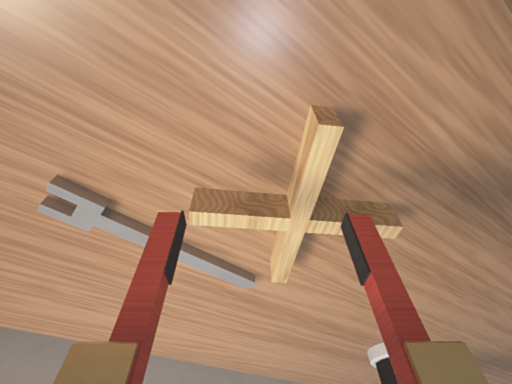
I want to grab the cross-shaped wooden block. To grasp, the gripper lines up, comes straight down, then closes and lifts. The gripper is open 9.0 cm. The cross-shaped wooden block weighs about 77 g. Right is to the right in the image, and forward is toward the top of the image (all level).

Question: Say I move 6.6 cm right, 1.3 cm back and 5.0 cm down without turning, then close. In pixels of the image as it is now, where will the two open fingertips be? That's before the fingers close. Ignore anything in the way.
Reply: (290, 180) and (408, 182)

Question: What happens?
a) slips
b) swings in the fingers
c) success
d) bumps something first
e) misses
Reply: c
